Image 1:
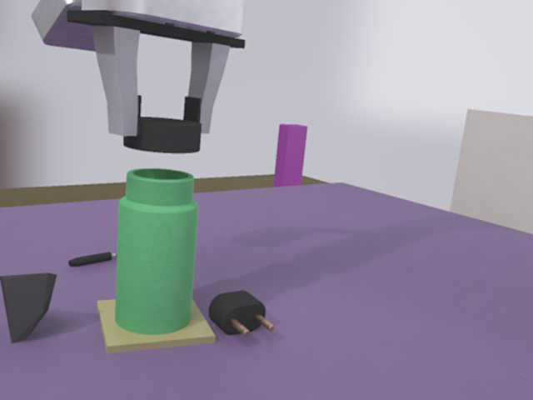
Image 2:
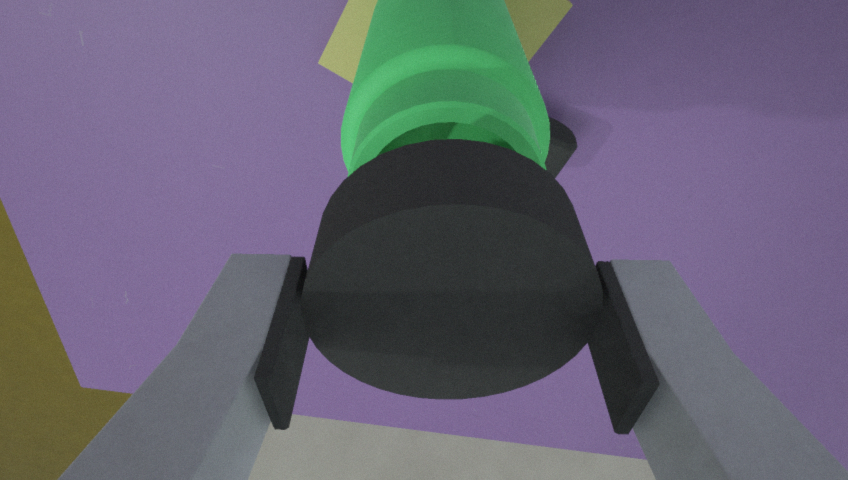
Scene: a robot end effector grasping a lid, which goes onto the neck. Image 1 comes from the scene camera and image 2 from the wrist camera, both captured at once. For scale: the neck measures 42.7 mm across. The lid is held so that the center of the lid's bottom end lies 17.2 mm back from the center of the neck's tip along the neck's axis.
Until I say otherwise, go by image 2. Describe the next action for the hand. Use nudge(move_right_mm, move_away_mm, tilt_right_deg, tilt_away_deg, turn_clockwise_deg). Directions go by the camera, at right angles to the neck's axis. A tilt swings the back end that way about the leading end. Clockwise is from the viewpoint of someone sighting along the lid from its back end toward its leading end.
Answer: nudge(0.3, 0.0, 0, 0, 0)
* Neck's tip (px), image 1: [161, 174]
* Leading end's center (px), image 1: [162, 147]
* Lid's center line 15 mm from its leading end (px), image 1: [163, 123]
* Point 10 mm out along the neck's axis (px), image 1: [161, 158]
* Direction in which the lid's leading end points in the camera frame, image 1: [-0.10, 0.97, 0.21]
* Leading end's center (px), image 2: [447, 250]
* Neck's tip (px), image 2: [446, 196]
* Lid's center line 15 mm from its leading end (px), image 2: [450, 313]
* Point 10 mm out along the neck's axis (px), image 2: [447, 226]
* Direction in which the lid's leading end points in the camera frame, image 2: [0.01, -0.67, 0.75]
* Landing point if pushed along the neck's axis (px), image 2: [445, 196]
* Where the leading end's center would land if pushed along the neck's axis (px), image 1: [160, 174]
